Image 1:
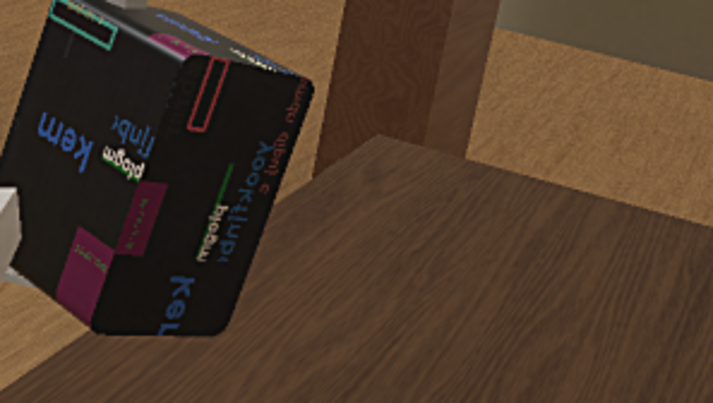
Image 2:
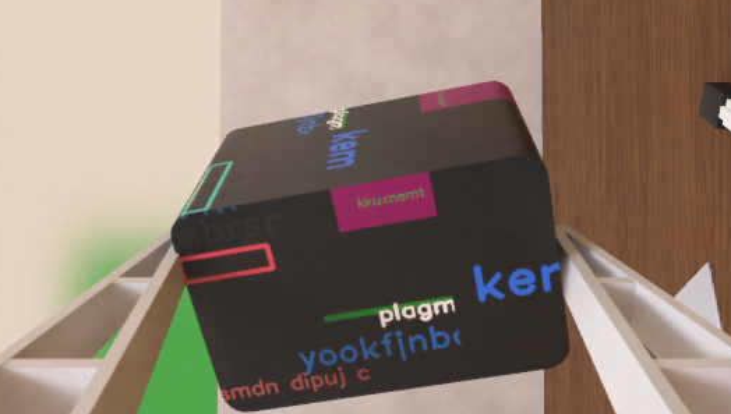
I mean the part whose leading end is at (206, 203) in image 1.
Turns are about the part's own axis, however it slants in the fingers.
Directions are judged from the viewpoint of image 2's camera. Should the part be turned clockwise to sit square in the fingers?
Yes
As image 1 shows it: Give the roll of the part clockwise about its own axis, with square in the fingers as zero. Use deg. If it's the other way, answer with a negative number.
+12
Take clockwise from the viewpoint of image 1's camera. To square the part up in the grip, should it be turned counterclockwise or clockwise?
Counterclockwise
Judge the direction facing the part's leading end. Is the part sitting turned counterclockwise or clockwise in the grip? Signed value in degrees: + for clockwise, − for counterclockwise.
+12
